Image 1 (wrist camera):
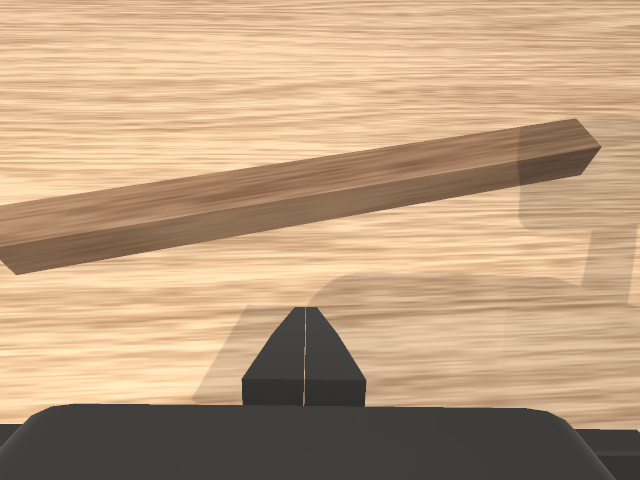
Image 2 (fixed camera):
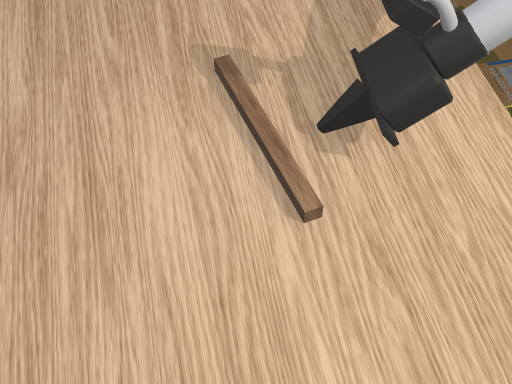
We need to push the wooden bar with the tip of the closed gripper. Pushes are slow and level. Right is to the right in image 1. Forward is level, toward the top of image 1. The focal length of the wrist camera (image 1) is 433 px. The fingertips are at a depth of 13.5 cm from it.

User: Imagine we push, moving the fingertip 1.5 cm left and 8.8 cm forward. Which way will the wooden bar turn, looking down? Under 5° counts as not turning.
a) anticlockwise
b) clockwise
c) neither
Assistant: b

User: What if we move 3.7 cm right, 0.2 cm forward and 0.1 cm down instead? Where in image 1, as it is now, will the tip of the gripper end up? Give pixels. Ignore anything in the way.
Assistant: [423, 317]

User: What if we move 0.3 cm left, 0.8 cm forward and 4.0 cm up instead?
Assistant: [295, 220]

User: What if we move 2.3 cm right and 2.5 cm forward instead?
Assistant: [372, 253]

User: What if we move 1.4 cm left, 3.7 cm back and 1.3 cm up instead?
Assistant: [245, 437]

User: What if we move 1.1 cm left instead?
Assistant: [271, 319]
